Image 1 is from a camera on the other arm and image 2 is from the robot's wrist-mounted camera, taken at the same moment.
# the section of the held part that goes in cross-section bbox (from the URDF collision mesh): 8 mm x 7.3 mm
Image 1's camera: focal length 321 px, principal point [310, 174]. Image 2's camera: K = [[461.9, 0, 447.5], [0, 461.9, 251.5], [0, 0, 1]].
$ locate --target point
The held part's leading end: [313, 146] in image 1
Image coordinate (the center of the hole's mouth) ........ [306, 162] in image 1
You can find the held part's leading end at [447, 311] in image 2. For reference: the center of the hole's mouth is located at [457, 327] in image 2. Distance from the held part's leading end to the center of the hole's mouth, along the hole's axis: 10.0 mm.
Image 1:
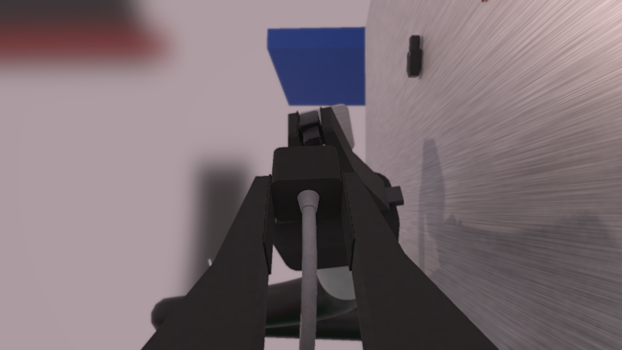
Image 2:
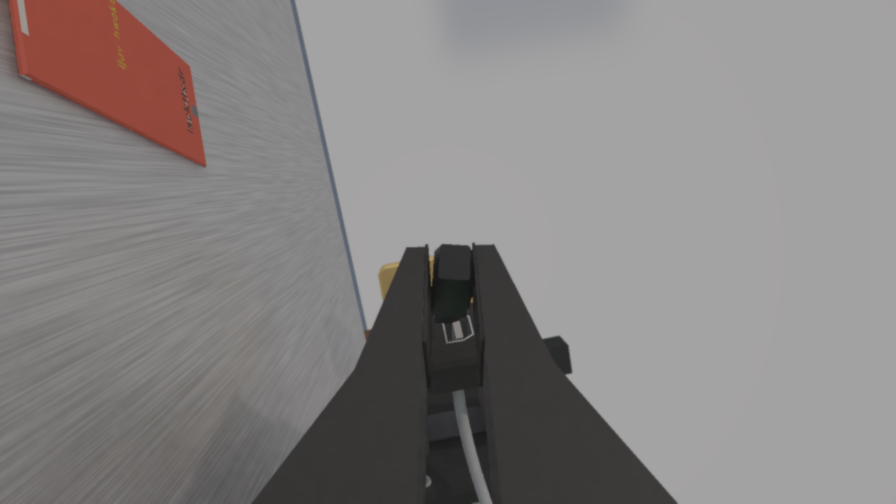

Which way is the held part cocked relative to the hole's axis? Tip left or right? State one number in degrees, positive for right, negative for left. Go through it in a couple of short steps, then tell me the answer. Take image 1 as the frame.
Tip at [313, 146]
30 mm back along its center line: [310, 122]
If it were straight, that would be at [310, 111]
The difference has a component of 0.7 px left
At about 1.98 px/mm, that's 0.7 / 1.98 = 0.4 mm
Its tail end leans asin(0.4 / 30) = 1° that way, so its tip points right
Answer: 1
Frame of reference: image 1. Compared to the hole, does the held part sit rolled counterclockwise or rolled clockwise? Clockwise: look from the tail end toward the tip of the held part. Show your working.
Across its tip, its midline runs from [305, 148] to [321, 144]
Matched to the hole, that would run from [304, 146] to [321, 146]
So it's rolled about 13° clockwise
Answer: Clockwise
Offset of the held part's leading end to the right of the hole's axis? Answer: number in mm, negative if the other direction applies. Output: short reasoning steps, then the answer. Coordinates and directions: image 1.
Tip at [313, 146], hole at [306, 162]
Gap along the axis ≈ 10.0 mm
Pushed straight in, it lands at [314, 160]
Its miss has a component of 7.9 px right
Scale that way ≈ 2.47 px/mm
Offset = 7.9 / 2.47 = 3.2 mm
Answer: 3.2
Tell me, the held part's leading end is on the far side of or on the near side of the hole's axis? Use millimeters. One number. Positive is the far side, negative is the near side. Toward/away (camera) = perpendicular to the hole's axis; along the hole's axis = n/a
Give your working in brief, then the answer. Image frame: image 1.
Tip at [313, 146], hole at [306, 162]
Gap along the axis ≈ 10.0 mm
Pushed straight in, it lands at [314, 160]
Its miss has a component of 0.8 px to the near side
Scale that way ≈ 1.94 px/mm
Offset = 0.8 / 1.94 = 0.4 mm
Answer: -0.4
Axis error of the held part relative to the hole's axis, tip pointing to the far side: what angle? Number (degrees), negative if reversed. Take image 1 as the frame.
-11
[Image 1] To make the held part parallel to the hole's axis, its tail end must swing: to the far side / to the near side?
Near side
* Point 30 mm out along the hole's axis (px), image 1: [305, 123]
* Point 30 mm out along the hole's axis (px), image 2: [460, 271]
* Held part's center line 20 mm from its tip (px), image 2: [451, 284]
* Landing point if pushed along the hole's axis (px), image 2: [447, 327]
